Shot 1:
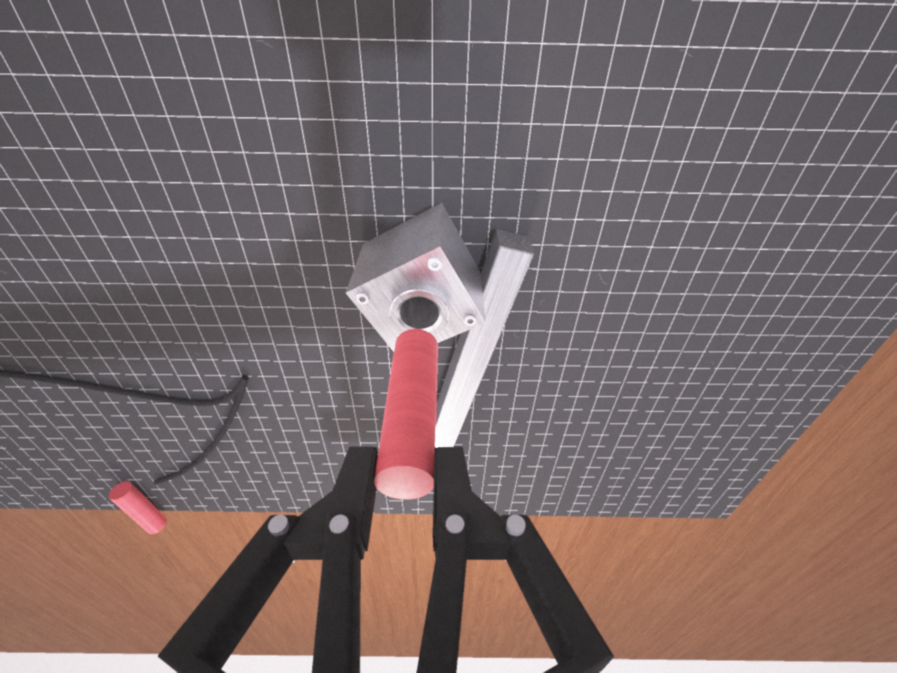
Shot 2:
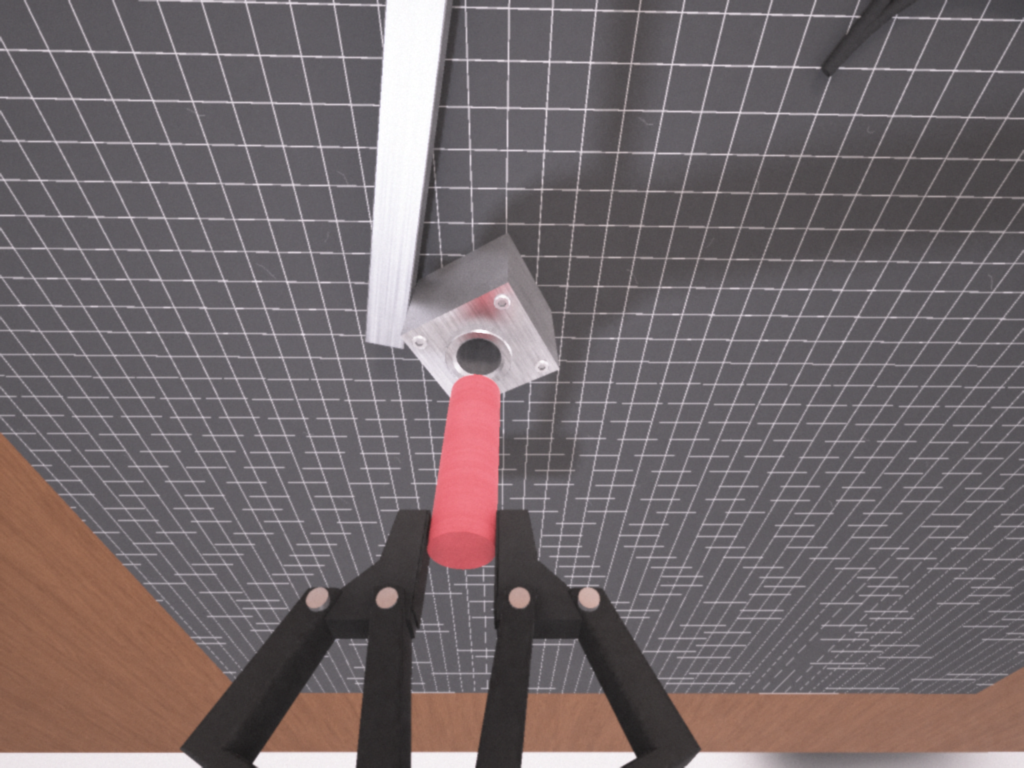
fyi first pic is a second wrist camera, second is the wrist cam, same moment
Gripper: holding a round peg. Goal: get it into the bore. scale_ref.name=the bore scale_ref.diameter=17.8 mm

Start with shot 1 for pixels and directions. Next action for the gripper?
It's lined up and straight, so push it straight in.
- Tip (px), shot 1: [416, 345]
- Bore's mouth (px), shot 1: [419, 315]
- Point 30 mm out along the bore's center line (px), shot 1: [414, 360]
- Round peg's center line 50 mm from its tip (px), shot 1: [407, 450]
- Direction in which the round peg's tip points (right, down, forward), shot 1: [0.00, -0.62, 0.78]
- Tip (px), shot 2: [475, 393]
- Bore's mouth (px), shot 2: [478, 359]
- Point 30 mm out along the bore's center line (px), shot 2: [474, 411]
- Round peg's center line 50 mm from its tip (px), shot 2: [465, 513]
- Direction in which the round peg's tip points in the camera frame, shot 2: [0.00, -0.62, 0.78]
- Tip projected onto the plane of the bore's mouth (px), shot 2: [478, 359]
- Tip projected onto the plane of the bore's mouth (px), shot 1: [419, 315]

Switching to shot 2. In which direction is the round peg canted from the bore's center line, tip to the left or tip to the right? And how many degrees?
Right, 0.3 deg
